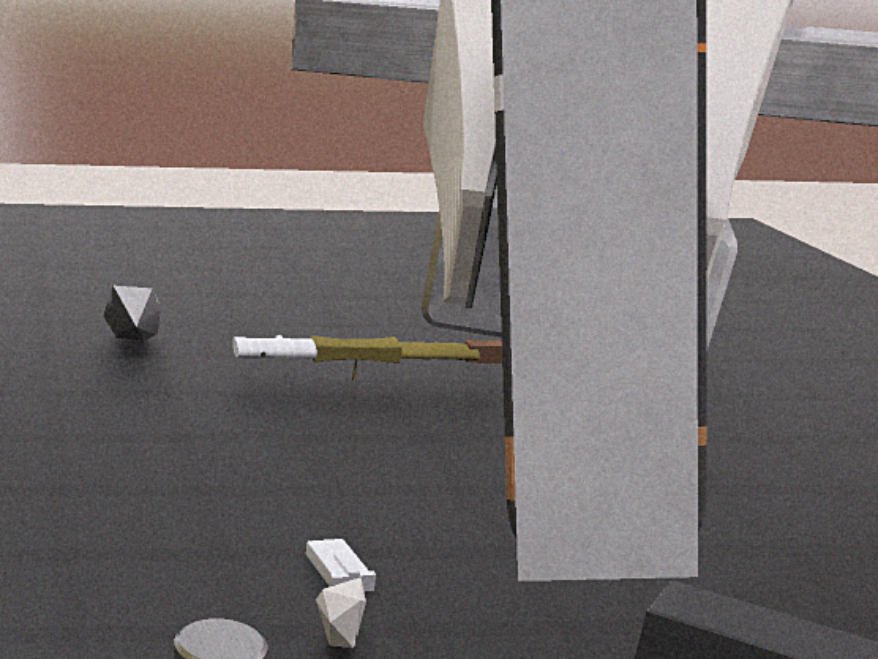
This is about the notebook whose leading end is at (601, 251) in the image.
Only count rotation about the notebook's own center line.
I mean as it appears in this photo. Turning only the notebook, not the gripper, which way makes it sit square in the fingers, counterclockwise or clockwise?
Clockwise
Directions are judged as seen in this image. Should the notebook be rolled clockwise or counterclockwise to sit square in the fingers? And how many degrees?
12.5° clockwise
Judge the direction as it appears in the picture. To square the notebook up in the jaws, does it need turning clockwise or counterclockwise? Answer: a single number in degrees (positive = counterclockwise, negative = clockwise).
-12.5
